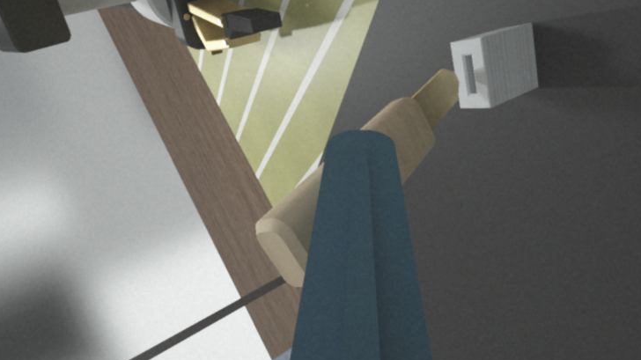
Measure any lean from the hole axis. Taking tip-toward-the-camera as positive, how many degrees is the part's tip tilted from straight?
-15 degrees
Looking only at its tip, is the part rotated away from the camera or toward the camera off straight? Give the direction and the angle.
Away from the camera, 15°
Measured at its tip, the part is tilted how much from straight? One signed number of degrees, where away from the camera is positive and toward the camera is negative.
+15°
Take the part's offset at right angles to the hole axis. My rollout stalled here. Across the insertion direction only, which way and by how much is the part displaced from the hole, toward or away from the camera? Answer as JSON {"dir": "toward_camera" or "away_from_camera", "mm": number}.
{"dir": "away_from_camera", "mm": 4}
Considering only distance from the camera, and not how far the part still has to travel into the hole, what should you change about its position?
Move it closer to the camera
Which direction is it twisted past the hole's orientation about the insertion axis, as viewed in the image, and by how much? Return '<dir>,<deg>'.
counterclockwise,10
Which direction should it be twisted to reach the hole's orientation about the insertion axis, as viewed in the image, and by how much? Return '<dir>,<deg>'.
clockwise,10
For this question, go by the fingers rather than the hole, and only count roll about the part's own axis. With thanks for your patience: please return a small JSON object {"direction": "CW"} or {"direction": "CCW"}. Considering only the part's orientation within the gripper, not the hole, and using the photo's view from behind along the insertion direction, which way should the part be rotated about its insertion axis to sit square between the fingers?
{"direction": "CW"}
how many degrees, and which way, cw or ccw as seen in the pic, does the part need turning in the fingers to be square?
31° cw
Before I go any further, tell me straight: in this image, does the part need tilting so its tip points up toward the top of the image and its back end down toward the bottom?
No
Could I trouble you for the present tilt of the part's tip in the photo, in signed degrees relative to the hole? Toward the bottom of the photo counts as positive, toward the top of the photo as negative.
-13°
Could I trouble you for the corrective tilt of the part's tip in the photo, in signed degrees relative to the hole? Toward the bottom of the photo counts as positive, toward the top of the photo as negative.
+13°
